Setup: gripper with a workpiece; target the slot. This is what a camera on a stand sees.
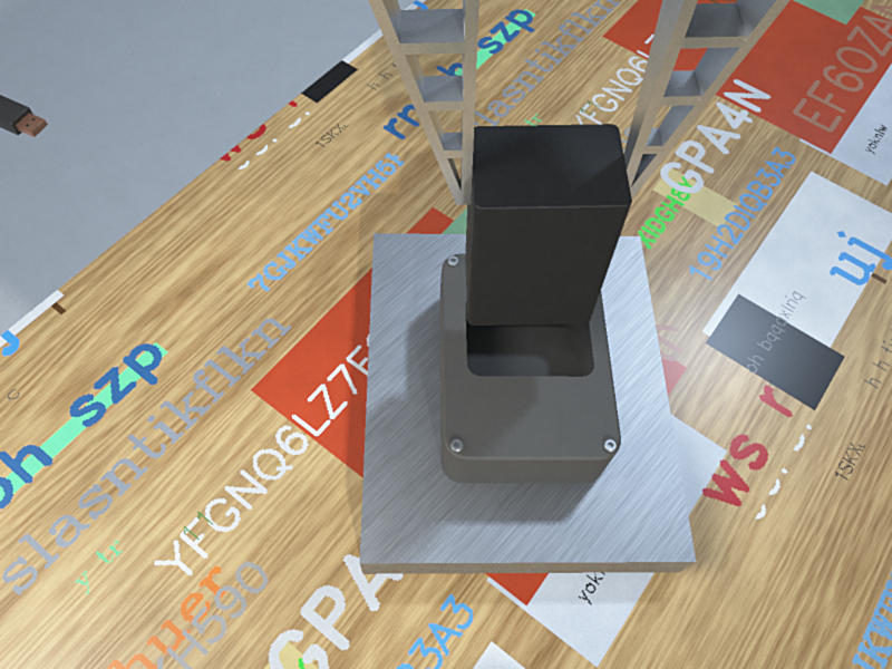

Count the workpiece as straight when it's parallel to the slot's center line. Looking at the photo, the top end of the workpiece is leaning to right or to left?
left

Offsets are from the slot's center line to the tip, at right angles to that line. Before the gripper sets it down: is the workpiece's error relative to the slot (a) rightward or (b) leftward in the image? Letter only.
b

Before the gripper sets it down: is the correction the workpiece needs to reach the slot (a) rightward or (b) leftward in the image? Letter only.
a

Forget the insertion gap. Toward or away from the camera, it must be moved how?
Toward the camera
